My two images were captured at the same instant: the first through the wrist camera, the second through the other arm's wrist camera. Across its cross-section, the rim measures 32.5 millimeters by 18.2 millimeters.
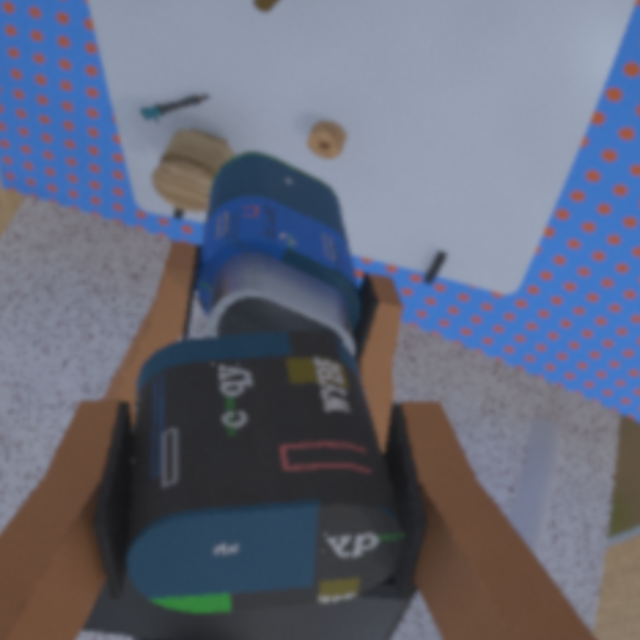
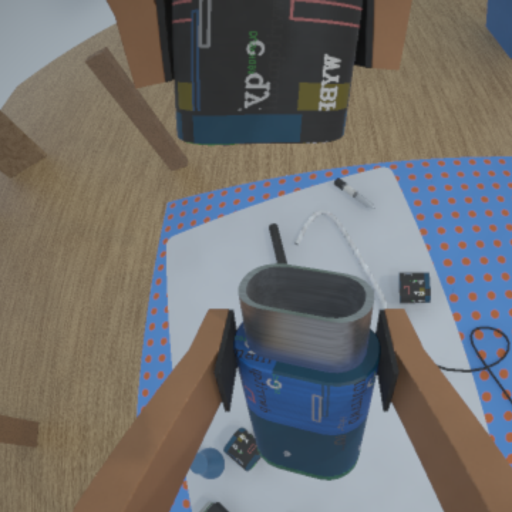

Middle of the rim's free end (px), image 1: (281,341)
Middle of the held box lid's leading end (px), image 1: (247,386)
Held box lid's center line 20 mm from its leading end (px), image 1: (258,478)
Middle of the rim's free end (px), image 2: (305,289)
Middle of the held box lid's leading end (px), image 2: (260,129)
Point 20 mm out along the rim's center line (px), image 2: (303,213)
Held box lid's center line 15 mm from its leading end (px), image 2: (263,63)
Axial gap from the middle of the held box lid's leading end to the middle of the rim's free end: 35 mm
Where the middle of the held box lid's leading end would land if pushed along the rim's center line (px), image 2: (270,259)
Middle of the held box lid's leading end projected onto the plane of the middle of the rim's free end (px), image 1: (250,281)
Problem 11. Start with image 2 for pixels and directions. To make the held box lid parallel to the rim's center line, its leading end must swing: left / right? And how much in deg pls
5° right
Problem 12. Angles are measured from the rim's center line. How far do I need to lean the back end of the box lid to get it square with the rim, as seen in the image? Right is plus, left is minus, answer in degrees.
-5°
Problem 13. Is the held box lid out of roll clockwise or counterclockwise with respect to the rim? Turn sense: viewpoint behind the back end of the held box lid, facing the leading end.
Counterclockwise
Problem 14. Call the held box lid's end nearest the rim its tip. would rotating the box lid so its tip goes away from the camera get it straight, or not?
no
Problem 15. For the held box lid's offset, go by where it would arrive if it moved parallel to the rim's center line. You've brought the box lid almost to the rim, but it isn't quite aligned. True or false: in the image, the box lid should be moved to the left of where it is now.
False
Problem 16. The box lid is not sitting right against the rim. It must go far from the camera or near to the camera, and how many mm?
Near to the camera, by 14 mm.
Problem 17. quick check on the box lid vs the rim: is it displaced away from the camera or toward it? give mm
away from the camera, 14 mm
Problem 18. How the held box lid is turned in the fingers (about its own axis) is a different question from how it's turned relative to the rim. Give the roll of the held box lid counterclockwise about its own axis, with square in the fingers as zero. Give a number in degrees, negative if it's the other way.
1
